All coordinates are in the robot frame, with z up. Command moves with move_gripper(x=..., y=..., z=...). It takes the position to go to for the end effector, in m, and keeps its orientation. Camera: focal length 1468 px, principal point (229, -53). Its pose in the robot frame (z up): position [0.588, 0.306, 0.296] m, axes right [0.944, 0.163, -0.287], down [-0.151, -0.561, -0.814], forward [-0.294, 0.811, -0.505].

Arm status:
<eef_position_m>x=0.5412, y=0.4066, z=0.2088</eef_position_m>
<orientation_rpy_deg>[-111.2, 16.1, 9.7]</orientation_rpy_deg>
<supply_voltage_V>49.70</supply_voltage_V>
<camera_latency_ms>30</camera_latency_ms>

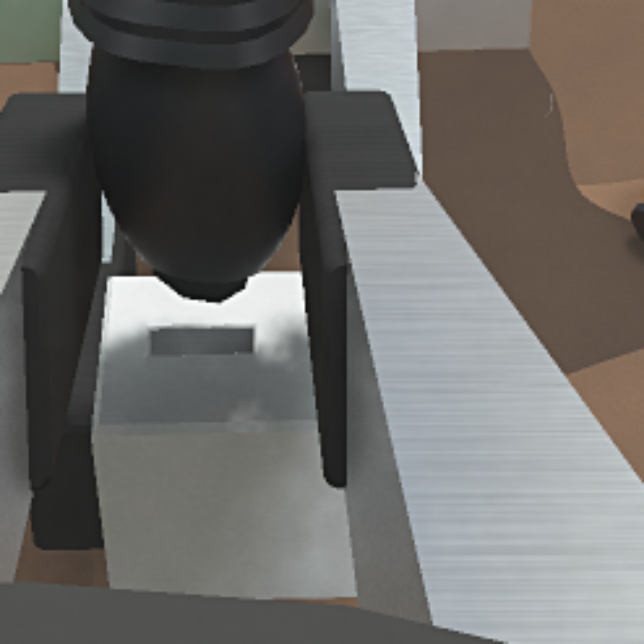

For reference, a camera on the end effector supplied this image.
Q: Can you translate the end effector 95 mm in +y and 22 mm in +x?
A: move_gripper(x=0.5632, y=0.5016, z=0.2088)

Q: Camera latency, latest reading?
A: 30 ms

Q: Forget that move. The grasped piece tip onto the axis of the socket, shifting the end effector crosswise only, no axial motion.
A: move_gripper(x=0.5412, y=0.4049, z=0.2089)
